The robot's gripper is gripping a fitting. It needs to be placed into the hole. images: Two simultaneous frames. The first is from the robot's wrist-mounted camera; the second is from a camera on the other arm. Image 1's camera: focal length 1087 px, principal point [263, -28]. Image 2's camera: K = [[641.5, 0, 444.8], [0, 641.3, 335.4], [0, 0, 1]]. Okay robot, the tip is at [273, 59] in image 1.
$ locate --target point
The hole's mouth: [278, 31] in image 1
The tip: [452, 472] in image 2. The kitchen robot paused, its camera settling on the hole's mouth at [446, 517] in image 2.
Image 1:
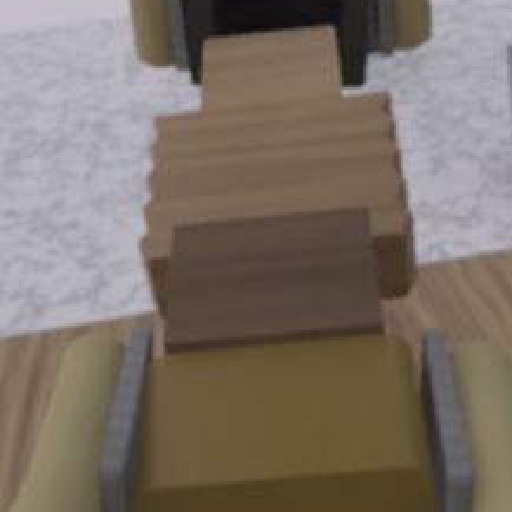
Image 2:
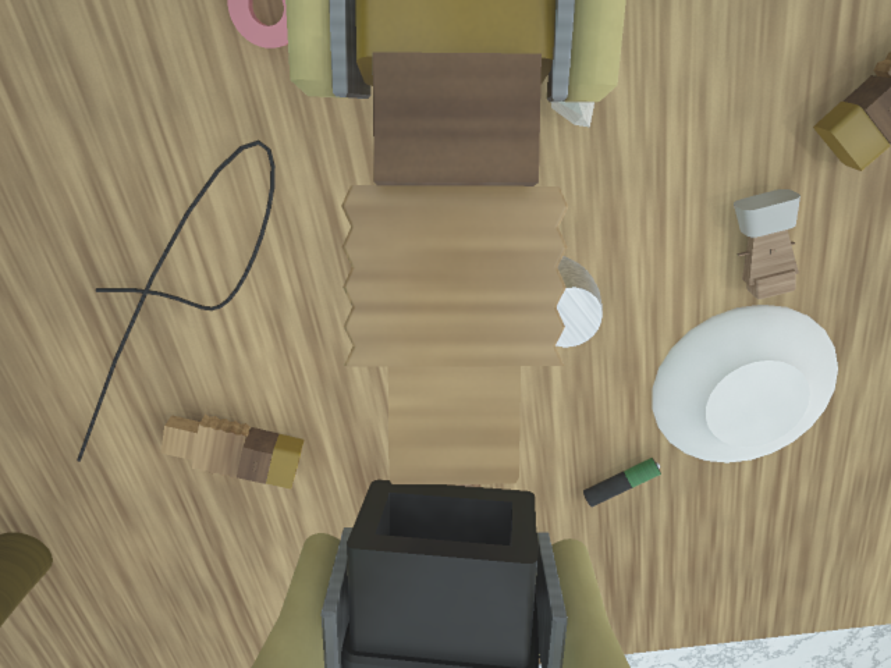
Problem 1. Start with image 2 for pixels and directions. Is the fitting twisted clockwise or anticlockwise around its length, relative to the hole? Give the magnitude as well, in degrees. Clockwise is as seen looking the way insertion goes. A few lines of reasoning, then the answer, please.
Across its tip, its midline runs from [394, 473] to [511, 472]
Matched to the hole, that would run from [395, 470] to [511, 475]
So it's rolled about 7° anticlockwise
Answer: anticlockwise, 7°

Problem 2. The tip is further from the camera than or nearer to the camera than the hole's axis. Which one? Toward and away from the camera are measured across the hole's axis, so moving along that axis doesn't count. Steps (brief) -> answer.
Image 2: tip at [452, 472], hole at [446, 517]
Image 1: tip at [273, 59], hole at [278, 31]
Let g be the gap along the axis, d the offset away from image 2's camera, and s the offset to the right in image 2
s ≈ 0.8 mm
In image 2 it looks 6.4 mm out along the axis: 0.82 g + 0.57 d = 6.4
In image 1 it looks 4.0 mm out along the axis: 0.39 g + 0.92 d + 0.11 s = 4.0
Solving: g = 6.9 mm, d = 1.3 mm
Answer: further

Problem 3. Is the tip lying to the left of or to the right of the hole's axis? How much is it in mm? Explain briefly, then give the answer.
Tip at [452, 472], hole at [446, 517]
Gap along the axis ≈ 6.8 mm
Pushed straight in, it lands at [451, 512]
Its miss has a component of 5.0 px to the right
Scale that way ≈ 6.61 px/mm
Offset = 5.0 / 6.61 = 0.8 mm
Answer: right, 0.8 mm

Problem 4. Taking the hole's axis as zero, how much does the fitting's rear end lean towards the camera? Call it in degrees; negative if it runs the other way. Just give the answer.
-11

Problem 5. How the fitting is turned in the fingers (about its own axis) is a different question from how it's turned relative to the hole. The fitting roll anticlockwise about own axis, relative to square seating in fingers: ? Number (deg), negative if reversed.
7

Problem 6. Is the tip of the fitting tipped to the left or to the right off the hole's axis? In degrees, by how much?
right, 1°

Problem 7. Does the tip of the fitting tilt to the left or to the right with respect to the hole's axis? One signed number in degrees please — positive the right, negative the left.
1

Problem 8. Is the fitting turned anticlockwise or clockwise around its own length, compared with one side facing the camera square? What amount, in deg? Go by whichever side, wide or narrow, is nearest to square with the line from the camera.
anticlockwise, 2°
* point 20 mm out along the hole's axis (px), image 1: [276, 90]
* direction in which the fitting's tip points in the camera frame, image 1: [-0.01, -0.51, 0.86]
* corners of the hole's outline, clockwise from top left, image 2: [389, 492], [512, 501], [511, 545], [375, 534]
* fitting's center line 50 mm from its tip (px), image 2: [454, 125]
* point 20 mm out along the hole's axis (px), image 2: [449, 395]
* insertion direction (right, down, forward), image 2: [-0.02, 0.95, 0.32]
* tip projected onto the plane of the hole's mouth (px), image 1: [273, 40]

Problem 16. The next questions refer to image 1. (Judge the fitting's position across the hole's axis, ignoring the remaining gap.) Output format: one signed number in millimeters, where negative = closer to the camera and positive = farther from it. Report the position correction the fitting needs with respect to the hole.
-1.5
